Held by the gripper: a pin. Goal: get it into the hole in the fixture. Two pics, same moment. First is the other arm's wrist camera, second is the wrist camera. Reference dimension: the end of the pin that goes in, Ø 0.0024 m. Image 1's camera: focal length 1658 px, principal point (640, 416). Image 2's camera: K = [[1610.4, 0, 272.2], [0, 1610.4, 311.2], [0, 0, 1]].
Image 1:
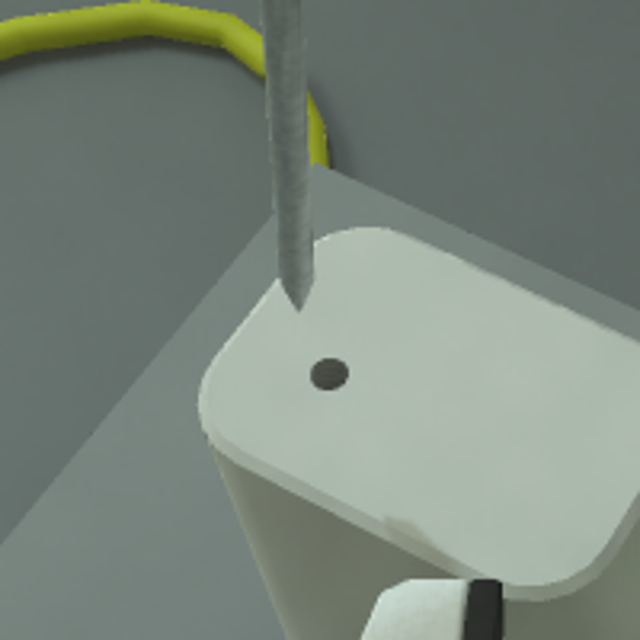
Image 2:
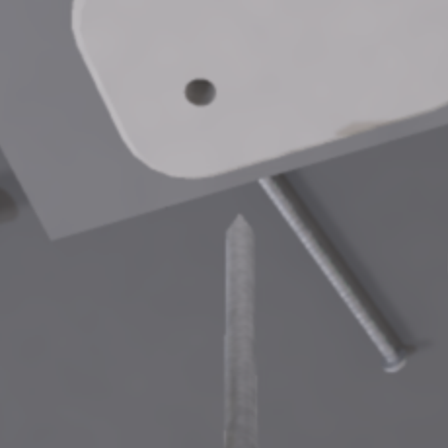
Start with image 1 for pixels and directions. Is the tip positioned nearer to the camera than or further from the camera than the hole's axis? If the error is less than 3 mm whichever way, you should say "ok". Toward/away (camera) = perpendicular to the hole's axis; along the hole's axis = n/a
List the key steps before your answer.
Image 1: tip at (298, 310), hole at (329, 374)
Image 2: tip at (240, 216), hole at (200, 92)
Let g be the gap along the axis, d the offset away from image 1's camera, and s the offset to the right in image 1
s ≈ -1.0 mm
In image 1 it looks 4.8 mm out along the axis: 0.54 g + 0.84 d + 0.01 s = 4.8
In image 2 it looks 10.6 mm out along the axis: 0.51 g - 0.29 d - 0.81 s = 10.6
Solving: g = 16.4 mm, d = -4.8 mm
=> Nearer
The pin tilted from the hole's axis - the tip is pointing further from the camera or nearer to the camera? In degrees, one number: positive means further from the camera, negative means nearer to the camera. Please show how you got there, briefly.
If it were straight, the pin would be seen about 35° from end-on
It's seen about 38° from end-on
Its back end leans 38 - 35 = 3° further from the camera, so its tip points nearer to the camera
=> -3
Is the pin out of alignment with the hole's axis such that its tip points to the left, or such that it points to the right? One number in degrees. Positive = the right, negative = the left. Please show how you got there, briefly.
Tip at (298, 310)
20 mm back along its center line: (287, 104)
If it were straight, that would be at (248, 120)
The difference has a component of 42.1 px to the right
At about 17.06 px/mm, that's 42.1 / 17.06 = 2.5 mm
Its back end leans asin(2.5 / 20) = 7° that way, so its tip points to the left
=> -7
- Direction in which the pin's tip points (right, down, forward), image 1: [-0.13, 0.56, 0.82]
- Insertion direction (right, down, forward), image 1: [-0.03, 0.51, 0.86]
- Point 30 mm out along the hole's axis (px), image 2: (187, 283)
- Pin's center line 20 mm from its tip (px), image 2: (240, 335)
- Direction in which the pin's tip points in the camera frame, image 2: [-0.02, -0.52, 0.85]
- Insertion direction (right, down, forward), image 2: [0.00, -0.62, 0.78]
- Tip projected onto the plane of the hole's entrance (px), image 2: (242, 118)
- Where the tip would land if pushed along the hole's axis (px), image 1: (330, 428)
